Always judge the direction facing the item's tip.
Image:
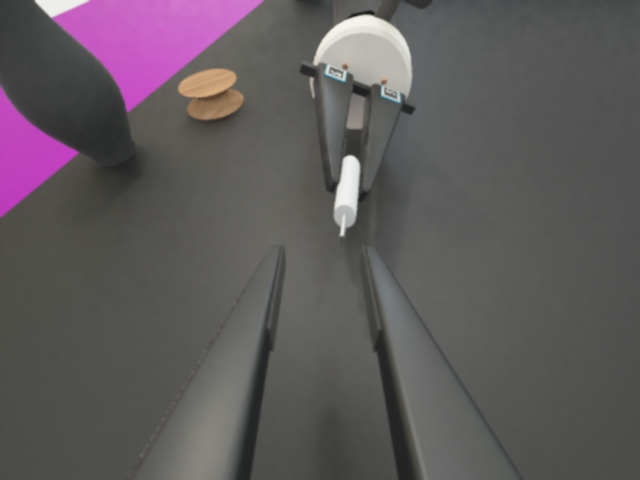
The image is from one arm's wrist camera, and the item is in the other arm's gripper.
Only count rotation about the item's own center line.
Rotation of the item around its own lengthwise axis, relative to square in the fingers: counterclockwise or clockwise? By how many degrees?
21° counterclockwise
